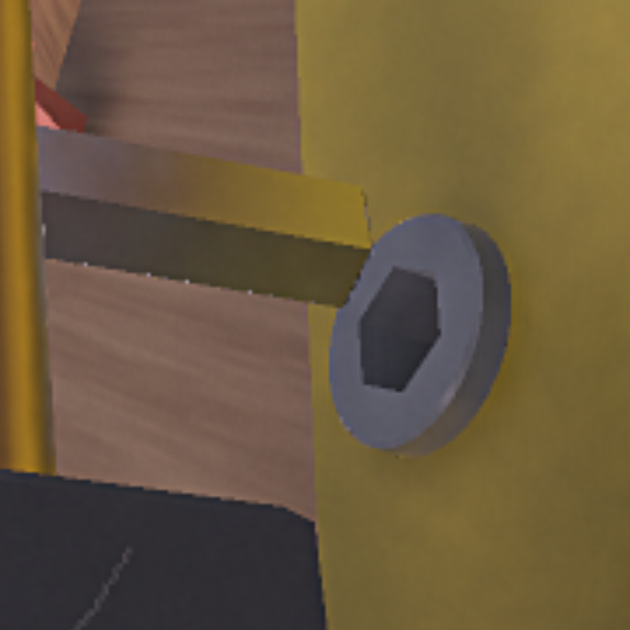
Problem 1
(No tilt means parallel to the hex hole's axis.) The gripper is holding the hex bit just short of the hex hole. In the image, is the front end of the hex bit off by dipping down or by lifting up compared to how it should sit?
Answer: up
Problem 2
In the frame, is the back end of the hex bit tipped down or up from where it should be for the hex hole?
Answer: down
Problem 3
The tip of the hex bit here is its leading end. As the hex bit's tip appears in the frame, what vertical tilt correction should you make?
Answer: Tip tilted down
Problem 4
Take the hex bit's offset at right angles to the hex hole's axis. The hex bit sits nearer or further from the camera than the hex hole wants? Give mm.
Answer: Nearer, 5.7 mm.
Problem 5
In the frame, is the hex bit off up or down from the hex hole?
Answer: up
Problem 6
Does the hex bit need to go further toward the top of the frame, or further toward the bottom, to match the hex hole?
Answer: Further toward the bottom
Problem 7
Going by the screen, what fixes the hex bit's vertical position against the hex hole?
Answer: Bring it lower
